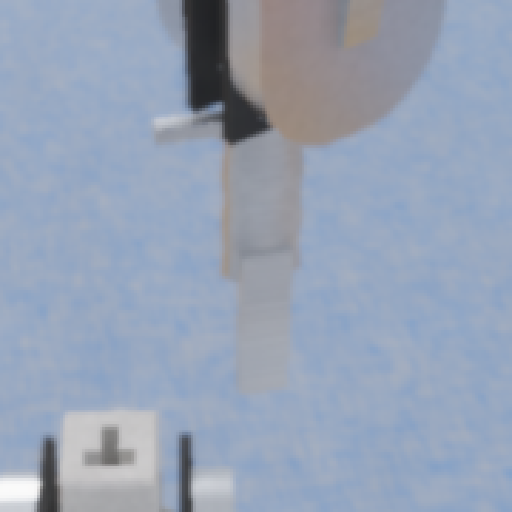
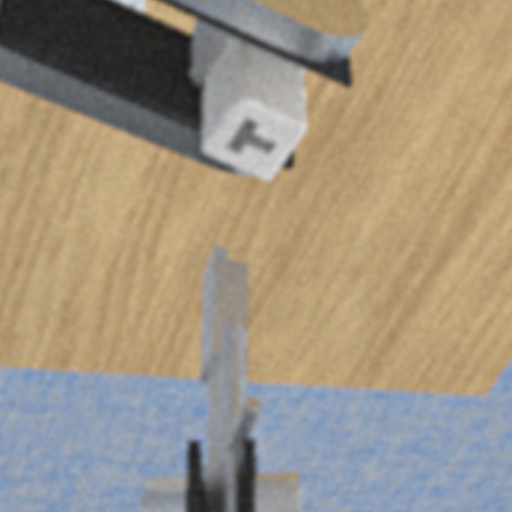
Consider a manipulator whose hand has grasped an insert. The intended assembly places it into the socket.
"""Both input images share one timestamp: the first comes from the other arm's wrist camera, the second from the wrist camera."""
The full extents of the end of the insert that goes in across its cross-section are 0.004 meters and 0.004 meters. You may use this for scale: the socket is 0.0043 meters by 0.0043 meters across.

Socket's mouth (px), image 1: [109, 445]
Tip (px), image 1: [257, 374]
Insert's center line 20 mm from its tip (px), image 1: [262, 182]
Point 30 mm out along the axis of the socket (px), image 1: [89, 150]
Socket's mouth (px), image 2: [254, 141]
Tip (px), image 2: [228, 263]
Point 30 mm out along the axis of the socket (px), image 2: [256, 361]
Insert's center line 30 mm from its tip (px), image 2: [224, 506]
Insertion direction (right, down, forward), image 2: [-0.02, -0.51, 0.86]
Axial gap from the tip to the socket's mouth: 3.7 mm
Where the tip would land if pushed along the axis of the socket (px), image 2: [228, 239]
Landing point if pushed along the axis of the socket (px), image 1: [257, 406]

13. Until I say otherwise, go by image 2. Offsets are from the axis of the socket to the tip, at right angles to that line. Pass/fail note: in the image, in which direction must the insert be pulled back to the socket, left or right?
Right

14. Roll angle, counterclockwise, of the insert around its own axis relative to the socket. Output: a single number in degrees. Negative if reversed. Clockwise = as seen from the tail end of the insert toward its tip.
12

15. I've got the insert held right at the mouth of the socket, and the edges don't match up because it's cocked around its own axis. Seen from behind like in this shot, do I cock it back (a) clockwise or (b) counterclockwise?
a

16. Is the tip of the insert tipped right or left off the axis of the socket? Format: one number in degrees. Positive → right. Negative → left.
0

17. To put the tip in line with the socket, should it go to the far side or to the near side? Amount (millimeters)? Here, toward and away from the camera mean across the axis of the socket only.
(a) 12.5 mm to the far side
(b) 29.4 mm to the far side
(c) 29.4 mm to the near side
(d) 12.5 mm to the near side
d

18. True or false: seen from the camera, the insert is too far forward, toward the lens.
False
